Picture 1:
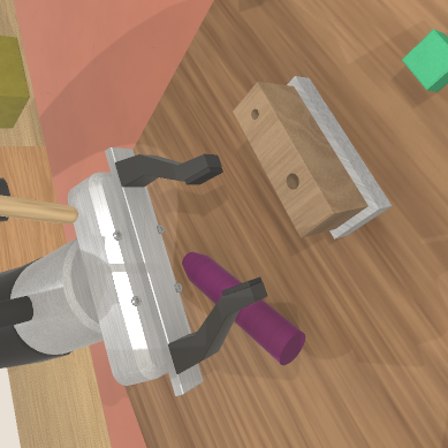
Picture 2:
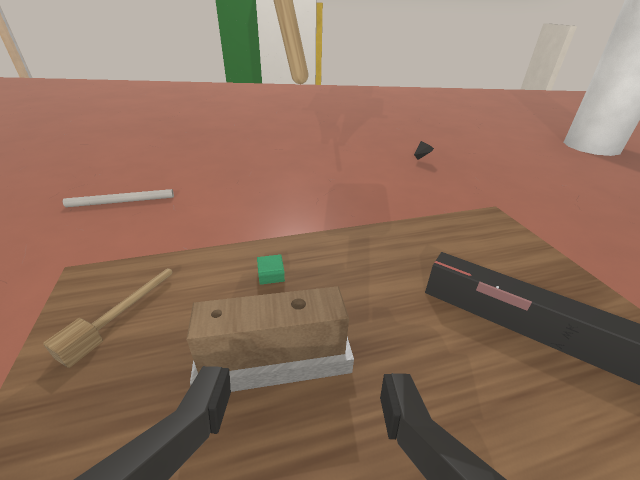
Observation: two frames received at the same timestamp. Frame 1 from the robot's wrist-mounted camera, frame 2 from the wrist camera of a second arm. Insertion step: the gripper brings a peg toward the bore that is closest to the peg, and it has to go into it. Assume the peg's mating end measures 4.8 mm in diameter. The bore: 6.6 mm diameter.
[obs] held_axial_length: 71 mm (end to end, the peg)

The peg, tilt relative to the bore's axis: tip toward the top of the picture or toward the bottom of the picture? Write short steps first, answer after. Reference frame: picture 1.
Tip at [77, 216]
10 mm back along its center line: [38, 210]
If it were straight, that would be at [37, 221]
The difference has a component of 10.4 px toward the top of the picture
At about 4.06 px/mm, that's 10.4 / 4.06 = 2.6 mm
Its rear end leans asin(2.6 / 10) = 15° that way, so its tip points toward the bottom of the picture
So: Down

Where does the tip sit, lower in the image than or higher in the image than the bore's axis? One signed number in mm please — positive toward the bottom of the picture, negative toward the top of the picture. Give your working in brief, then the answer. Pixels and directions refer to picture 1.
Tip at [77, 216], bore at [292, 181]
Gap along the axis ≈ 89.7 mm
Pushed straight in, it lands at [294, 187]
Its miss has a component of 6.5 px toward the bottom of the picture
Scale that way ≈ 2.47 px/mm
Offset = 6.5 / 2.47 = 2.6 mm
So: 2.6

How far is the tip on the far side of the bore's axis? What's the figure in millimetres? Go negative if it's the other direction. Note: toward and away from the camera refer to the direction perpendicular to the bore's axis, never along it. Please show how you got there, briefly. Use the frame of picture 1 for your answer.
Picture 1: tip at [77, 216], bore at [292, 181]
Picture 2: tip at [301, 83], bore at [298, 303]
Let g be the gap along the axis, d the offset away from picture 1's camera, and s the offset downward in picture 1
s ≈ 2.6 mm
In picture 1 it looks 56.8 mm out along the axis: 0.64 g + 0.77 d - 0.01 s = 56.8
In picture 2 it looks 61.0 mm out along the axis: 0.69 g - 0.68 d - 0.26 s = 61.0
Solving: g = 89.1 mm, d = -0.3 mm
So: -0.3
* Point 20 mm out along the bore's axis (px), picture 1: [258, 185]
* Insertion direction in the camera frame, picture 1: [0.73, -0.06, 0.69]
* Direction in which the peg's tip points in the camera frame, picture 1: [0.71, 0.20, 0.67]
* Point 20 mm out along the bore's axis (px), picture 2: [297, 269]
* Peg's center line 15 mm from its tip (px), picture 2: [287, 21]
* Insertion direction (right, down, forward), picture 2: [-0.02, 0.81, 0.58]
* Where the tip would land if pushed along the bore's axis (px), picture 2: [304, 304]
